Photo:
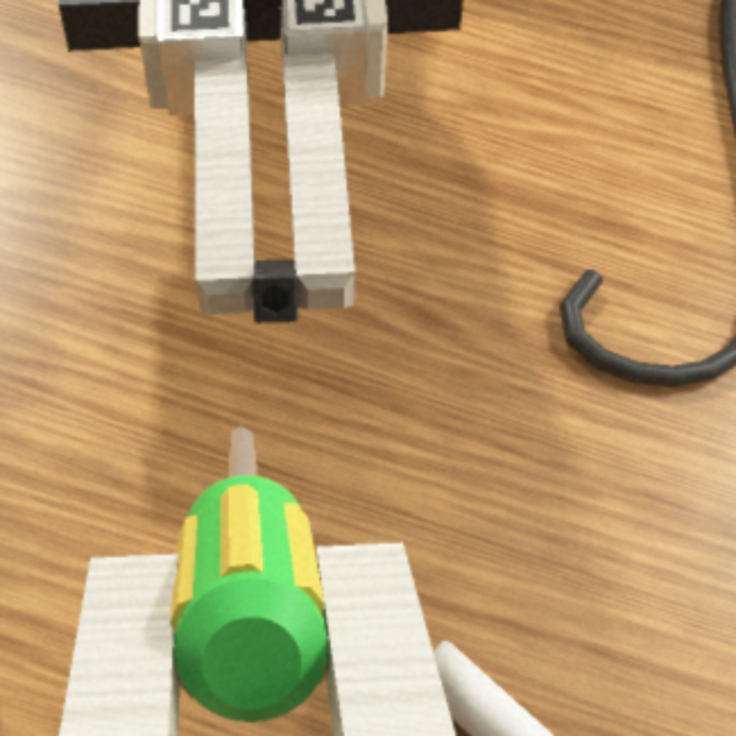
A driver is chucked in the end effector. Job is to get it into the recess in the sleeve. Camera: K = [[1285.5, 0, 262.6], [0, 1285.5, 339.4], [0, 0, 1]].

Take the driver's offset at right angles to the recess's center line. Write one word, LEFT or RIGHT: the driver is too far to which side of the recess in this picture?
LEFT
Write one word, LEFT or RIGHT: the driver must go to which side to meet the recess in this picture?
RIGHT
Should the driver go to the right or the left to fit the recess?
It should go to the right.
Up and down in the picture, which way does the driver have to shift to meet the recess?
Up
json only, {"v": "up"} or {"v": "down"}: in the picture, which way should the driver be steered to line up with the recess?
{"v": "up"}
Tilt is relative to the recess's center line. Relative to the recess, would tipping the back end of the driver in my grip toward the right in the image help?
No
